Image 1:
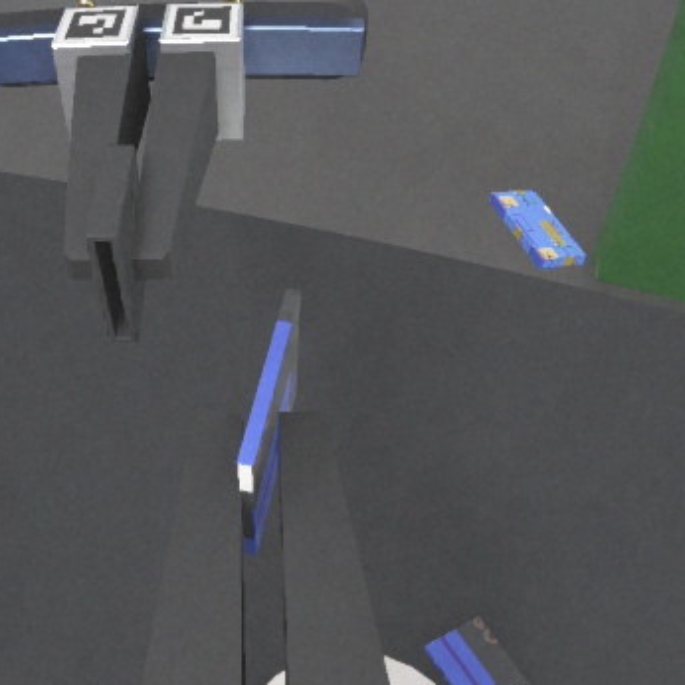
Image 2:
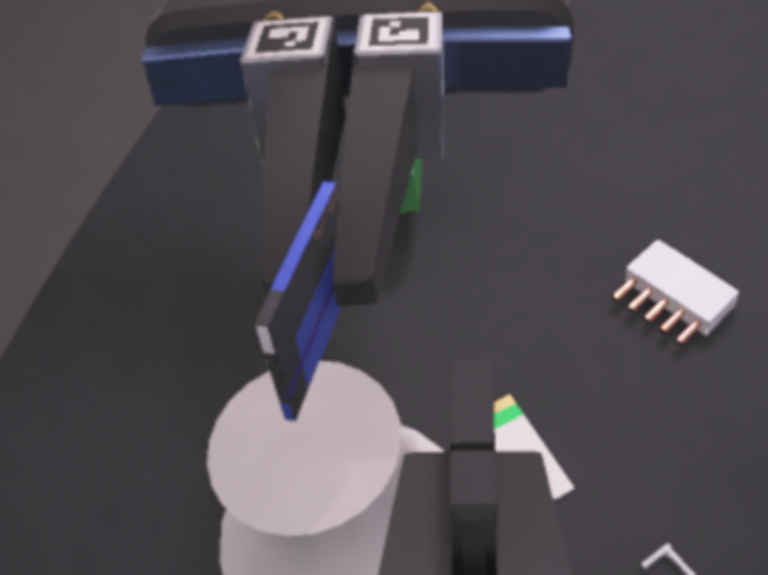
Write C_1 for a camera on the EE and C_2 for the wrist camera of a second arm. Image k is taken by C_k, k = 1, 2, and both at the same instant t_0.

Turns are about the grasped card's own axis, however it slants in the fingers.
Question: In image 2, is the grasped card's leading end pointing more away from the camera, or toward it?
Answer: Toward
